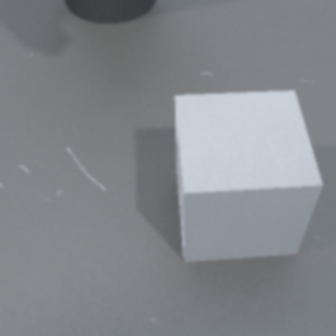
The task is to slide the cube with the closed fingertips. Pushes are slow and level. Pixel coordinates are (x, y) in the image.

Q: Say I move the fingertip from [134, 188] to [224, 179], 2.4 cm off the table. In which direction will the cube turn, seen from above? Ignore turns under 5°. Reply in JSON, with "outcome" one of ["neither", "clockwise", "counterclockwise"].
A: {"outcome": "neither"}
